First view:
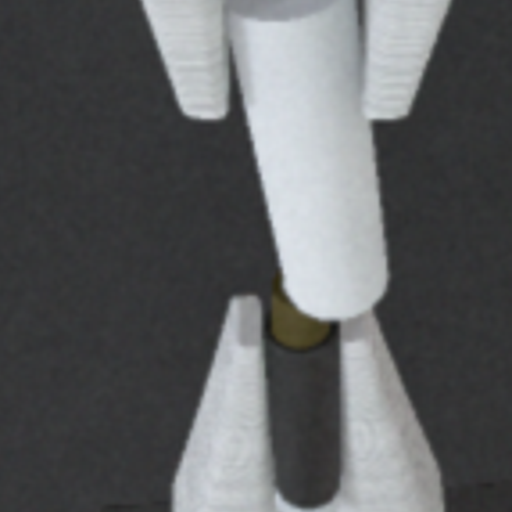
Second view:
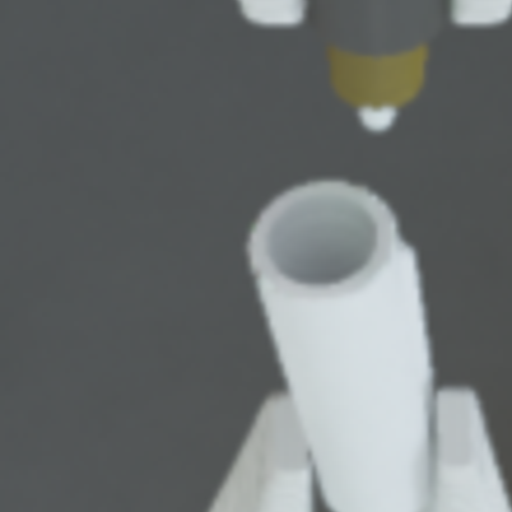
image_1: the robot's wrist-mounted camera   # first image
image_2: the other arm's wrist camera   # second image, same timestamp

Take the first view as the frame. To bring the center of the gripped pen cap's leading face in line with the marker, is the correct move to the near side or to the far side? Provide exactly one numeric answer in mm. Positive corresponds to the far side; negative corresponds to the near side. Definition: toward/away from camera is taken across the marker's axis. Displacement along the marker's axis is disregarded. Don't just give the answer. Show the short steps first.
The first view: leading end at [337, 279], marker at [297, 256]
The second view: leading end at [322, 239], marker at [377, 116]
Let g be the gap along the axis, d the offset away from the first view's camera, and s the offset to the right in the first view
s ≈ 5.5 mm
In the first view it looks -3.3 mm out along the axis: 0.66 g + 0.75 d - 0.02 s = -3.3
In the second view it looks 11.4 mm out along the axis: 0.6 g - 0.8 d + 0.03 s = 11.4
Solving: g = 6.0 mm, d = -9.5 mm
Answer: 9.5
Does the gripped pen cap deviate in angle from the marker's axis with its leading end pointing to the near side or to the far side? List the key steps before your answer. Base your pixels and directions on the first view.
If it were straight, the gripped pen cap would be seen about 40° from end-on
It's seen about 37° from end-on
Its tail end leans 40 - 37 = 3° to the near side, so its leading end points to the far side
Answer: far side
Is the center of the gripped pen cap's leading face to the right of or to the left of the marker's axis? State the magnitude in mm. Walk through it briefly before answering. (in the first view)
Leading end at [337, 279], marker at [297, 256]
Gap along the axis ≈ 6.0 mm
Pushed straight on, it lands at [337, 307]
Its miss has a component of 38.4 px right
Scale that way ≈ 7.03 px/mm
Offset = 38.4 / 7.03 = 5.5 mm
Answer: 5.5 mm right
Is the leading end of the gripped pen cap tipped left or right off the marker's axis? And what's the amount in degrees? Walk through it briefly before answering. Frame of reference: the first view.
Leading end at [337, 279]
30 mm back along its center line: [310, 122]
If it were straight, that would be at [335, 111]
The difference has a component of 25.8 px left
At about 8.62 px/mm, that's 25.8 / 8.62 = 3.0 mm
Its tail end leans asin(3.0 / 30) = 6° that way, so its leading end points right
Answer: 6° right
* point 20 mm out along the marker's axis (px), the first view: [292, 156]
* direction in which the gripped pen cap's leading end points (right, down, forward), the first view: [0.12, 0.61, 0.78]
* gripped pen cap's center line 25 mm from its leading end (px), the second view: [353, 371]
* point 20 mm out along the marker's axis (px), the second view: [377, 230]
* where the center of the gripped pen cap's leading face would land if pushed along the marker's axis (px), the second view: [320, 203]
